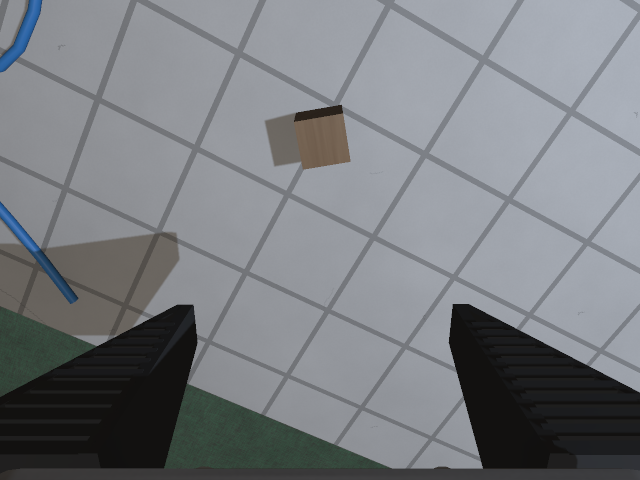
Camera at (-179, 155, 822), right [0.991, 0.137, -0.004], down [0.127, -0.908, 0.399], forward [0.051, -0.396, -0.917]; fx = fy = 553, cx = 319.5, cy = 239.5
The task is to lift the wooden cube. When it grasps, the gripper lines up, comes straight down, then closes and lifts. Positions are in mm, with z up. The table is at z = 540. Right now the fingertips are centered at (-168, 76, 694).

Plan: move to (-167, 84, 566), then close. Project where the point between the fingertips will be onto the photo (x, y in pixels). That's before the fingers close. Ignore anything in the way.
(326, 165)

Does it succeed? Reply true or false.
false

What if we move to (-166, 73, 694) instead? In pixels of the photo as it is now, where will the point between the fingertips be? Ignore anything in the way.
(328, 333)

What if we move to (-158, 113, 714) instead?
(395, 229)

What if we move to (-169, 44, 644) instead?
(306, 323)

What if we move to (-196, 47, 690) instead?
(216, 386)
